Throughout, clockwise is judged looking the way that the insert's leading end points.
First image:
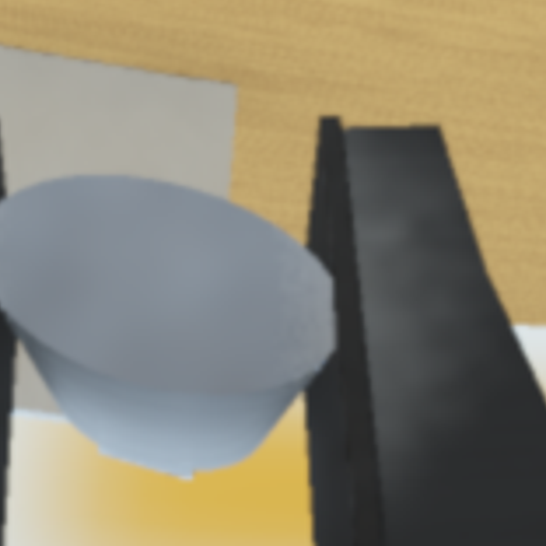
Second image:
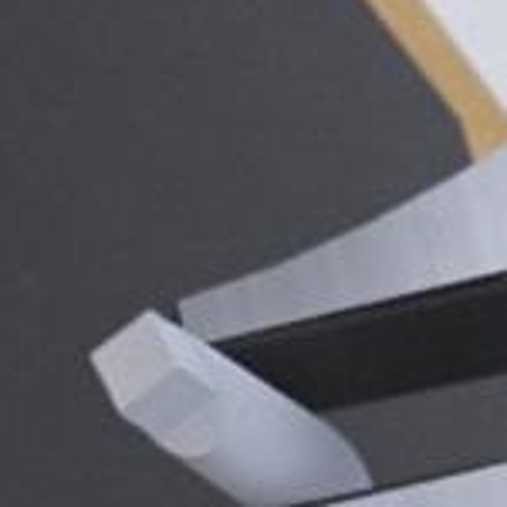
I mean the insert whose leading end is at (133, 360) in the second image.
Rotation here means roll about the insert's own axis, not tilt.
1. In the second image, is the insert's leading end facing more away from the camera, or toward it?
toward
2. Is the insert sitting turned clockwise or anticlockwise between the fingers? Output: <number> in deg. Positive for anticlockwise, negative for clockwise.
-17.3
